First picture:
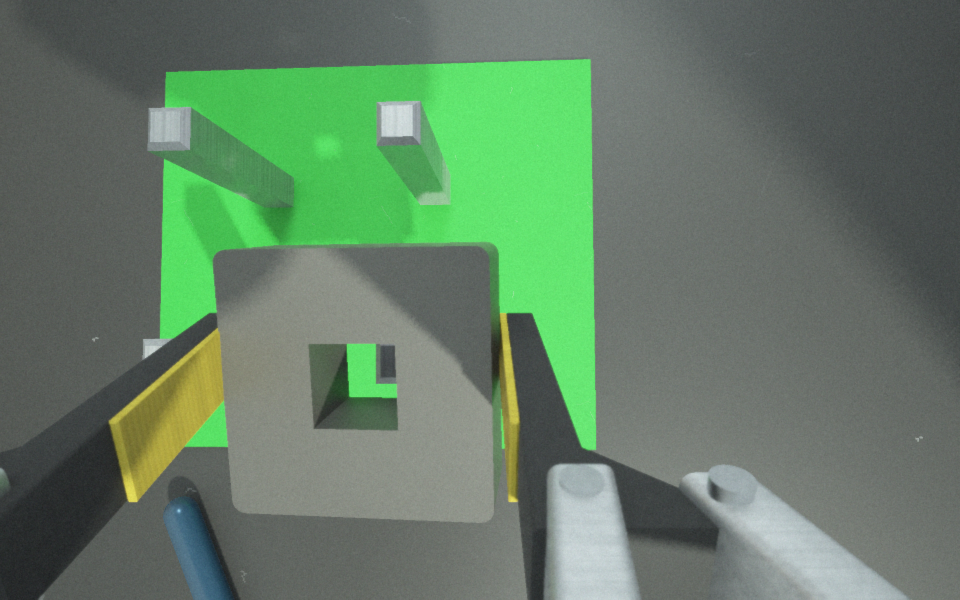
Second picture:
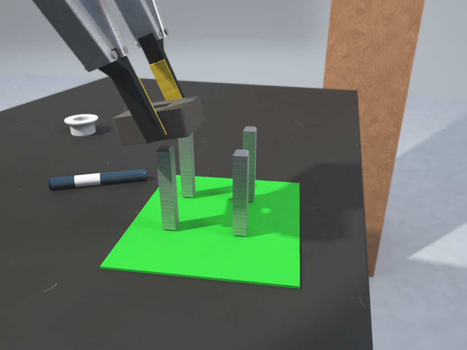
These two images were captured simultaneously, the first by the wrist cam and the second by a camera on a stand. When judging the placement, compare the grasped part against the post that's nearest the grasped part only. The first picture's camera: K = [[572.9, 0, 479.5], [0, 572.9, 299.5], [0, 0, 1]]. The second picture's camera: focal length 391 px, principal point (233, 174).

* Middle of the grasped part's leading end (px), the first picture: (383, 361)
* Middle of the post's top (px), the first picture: (396, 361)
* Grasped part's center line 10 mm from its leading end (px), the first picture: (369, 373)
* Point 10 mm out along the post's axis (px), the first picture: (386, 364)
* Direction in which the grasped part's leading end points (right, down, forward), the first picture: [0.12, -0.14, 0.98]
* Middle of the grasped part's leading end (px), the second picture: (164, 132)
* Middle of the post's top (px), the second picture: (164, 147)
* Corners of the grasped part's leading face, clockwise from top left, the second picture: (119, 146), (145, 128), (205, 120), (188, 137)
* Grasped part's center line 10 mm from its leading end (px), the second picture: (161, 118)
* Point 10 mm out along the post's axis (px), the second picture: (163, 134)
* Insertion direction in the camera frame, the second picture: [0.00, 0.91, 0.41]
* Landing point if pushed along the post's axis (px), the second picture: (166, 147)
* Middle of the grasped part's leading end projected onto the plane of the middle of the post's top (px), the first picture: (394, 358)
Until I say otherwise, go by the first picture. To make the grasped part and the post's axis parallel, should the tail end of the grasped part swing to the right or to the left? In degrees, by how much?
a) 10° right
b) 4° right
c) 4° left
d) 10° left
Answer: b
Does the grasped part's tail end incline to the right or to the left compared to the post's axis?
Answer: Left
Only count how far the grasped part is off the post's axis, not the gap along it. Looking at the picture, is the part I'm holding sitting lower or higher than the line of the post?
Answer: higher
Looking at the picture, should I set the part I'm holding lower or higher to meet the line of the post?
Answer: lower
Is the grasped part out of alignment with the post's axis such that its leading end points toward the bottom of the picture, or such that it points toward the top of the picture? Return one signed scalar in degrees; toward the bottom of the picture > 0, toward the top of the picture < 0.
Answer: -11
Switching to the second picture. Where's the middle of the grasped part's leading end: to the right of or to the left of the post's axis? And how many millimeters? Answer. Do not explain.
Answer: 0.8 mm right
